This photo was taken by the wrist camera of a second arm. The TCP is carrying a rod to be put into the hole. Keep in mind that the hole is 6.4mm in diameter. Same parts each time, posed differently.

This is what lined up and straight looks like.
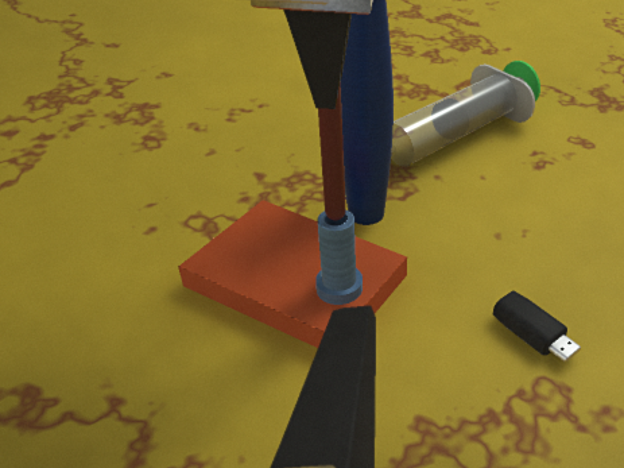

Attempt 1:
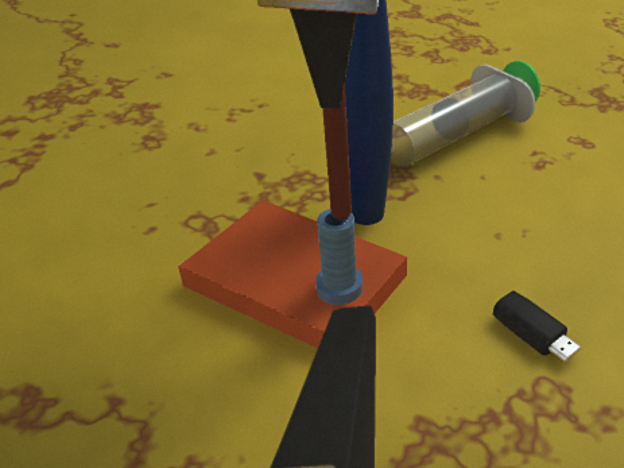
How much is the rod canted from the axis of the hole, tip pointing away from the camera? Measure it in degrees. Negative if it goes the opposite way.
0

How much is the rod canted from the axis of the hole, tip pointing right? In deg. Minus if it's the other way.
1
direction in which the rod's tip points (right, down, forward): [-0.06, 0.77, 0.64]

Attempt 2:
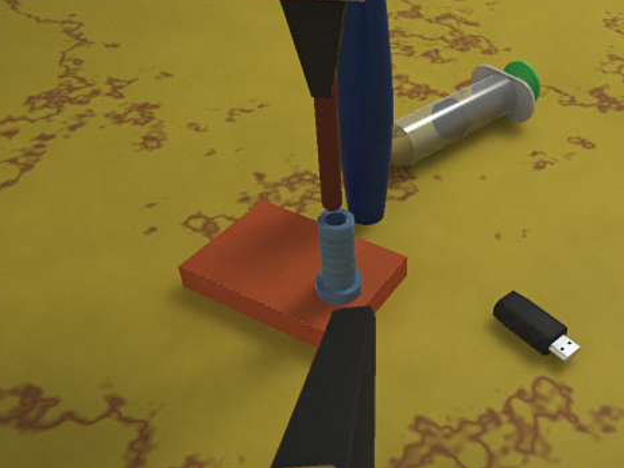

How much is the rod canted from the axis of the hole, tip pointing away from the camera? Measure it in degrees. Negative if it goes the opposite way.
0

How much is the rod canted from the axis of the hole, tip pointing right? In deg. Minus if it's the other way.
0
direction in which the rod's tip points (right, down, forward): [-0.08, 0.77, 0.64]

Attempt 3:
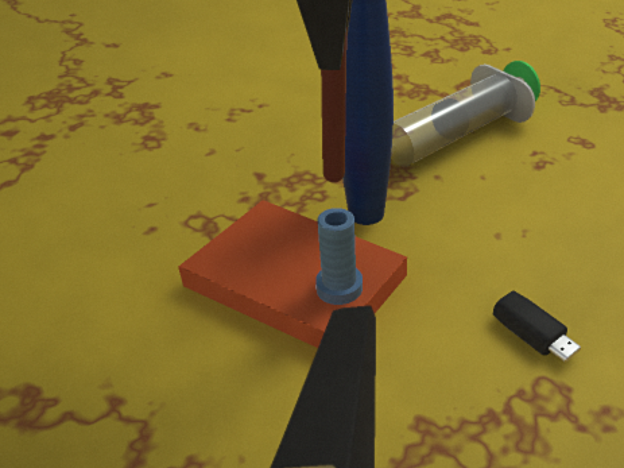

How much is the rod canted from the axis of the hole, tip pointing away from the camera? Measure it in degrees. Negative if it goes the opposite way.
7

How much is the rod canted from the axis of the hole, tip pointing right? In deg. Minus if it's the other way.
-2
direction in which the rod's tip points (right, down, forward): [-0.14, 0.68, 0.72]

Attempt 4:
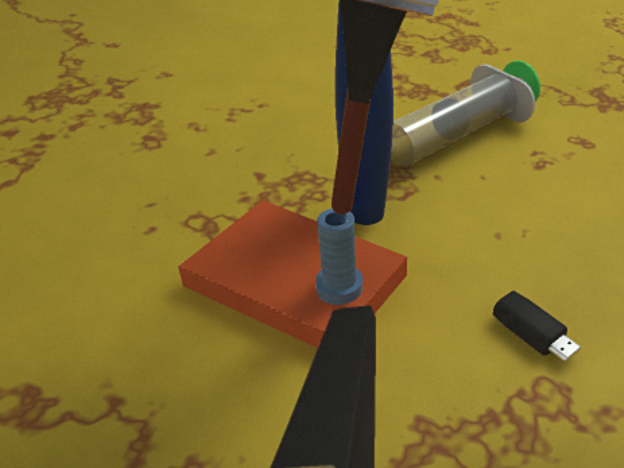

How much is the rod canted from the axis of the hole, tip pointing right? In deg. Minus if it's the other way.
-9
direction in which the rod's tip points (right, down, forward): [-0.23, 0.74, 0.63]
